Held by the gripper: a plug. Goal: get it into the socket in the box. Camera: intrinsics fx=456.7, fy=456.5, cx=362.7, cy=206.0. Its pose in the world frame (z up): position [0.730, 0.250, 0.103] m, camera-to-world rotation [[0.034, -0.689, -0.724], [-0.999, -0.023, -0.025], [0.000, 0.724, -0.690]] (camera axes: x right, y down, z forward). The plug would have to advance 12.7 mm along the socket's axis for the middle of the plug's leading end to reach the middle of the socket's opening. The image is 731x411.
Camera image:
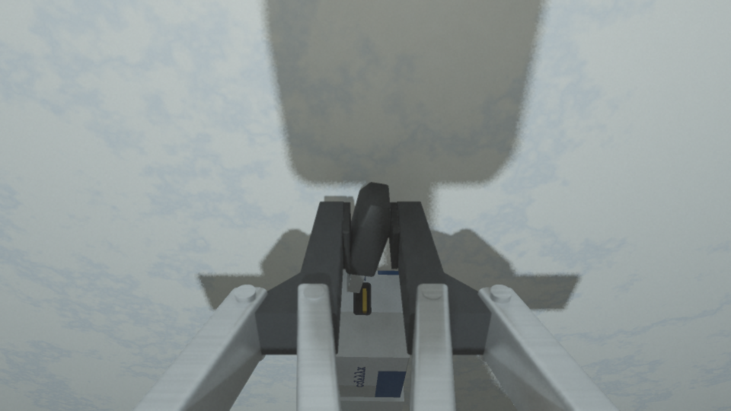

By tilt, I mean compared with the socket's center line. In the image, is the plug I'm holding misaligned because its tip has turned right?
No

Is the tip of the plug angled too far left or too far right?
Too far left

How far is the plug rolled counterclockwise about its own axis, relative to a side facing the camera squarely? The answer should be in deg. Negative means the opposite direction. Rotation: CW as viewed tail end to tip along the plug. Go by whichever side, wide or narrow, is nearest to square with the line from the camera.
+13

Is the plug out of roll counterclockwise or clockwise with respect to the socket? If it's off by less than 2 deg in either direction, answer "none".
none

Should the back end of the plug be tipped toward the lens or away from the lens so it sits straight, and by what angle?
Toward the lens, 3°

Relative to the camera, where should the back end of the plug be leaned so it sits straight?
Toward the camera

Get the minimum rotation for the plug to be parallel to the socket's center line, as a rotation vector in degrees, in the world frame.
[0, -3, 10]

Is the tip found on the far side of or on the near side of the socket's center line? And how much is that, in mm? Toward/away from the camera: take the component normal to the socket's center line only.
0 mm

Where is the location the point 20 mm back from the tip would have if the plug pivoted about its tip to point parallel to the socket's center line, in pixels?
[354, 242]

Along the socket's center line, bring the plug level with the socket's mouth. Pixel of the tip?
[352, 298]

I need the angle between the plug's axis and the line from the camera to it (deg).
38 deg

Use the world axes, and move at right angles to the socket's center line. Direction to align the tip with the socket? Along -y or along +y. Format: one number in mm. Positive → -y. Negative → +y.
+4

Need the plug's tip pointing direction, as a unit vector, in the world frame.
[-0.98, 0.17, 0.04]

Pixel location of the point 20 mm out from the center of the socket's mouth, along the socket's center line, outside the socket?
[364, 266]

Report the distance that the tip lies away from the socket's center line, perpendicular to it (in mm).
4 mm
